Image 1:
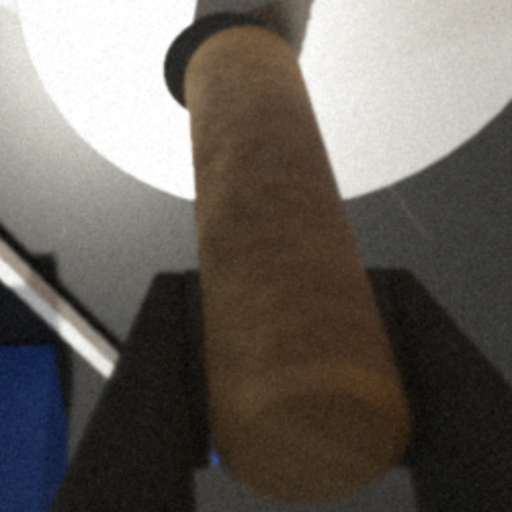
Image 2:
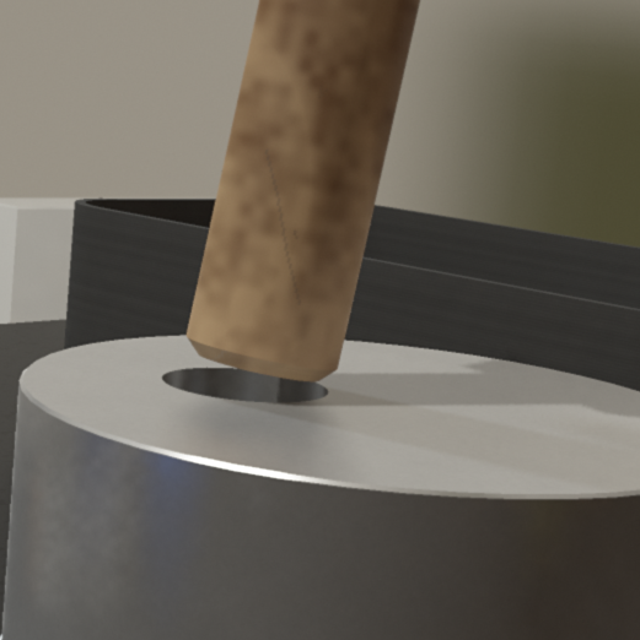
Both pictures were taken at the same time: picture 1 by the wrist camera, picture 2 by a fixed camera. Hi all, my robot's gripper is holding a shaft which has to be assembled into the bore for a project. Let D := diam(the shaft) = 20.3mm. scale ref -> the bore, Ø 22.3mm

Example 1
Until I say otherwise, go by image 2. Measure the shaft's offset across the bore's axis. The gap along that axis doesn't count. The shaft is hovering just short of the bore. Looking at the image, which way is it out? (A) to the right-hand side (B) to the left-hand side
A
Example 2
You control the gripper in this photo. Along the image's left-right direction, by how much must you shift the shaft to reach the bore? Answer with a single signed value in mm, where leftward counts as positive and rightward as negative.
+2 mm
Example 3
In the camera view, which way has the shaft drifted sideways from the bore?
To the right
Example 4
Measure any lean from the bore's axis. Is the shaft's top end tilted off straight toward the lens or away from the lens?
Away from the lens, 5 degrees.
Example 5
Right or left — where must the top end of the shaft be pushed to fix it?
It must be pushed to the left.
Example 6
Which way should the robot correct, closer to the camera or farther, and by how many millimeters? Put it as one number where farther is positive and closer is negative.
+3 mm
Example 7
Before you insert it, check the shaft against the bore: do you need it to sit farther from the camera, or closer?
Farther
